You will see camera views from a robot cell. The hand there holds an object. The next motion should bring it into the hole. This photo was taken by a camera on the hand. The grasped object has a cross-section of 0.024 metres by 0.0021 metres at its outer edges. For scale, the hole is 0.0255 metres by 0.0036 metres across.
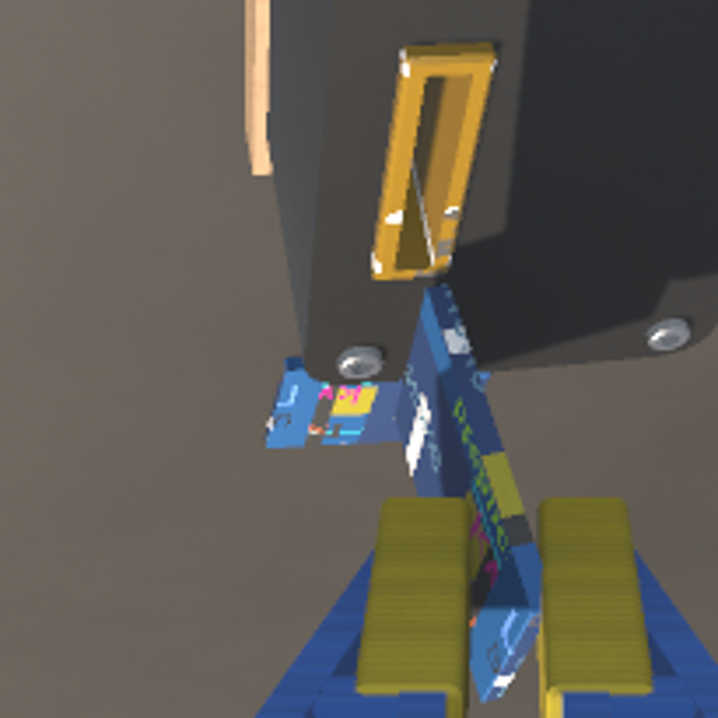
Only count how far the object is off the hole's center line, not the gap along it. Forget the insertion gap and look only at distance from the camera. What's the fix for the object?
Move it toward the camera.

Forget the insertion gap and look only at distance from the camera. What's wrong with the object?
Too far from the camera.

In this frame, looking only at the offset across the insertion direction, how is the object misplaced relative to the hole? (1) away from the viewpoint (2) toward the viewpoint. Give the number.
1

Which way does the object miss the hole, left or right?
left

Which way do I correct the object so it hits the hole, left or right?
right

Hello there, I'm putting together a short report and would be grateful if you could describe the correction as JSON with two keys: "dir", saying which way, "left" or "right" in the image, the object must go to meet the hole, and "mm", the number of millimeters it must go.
{"dir": "right", "mm": 4.0}

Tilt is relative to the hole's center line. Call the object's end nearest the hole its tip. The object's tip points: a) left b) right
a

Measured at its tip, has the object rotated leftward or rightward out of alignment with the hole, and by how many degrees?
Leftward, 5°

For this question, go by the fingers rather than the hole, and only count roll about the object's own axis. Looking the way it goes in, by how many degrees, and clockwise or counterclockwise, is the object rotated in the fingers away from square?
It's rotated 11° clockwise away from square.

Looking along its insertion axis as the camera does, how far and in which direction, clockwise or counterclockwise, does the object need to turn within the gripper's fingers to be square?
It needs to turn 11° counterclockwise in the fingers.
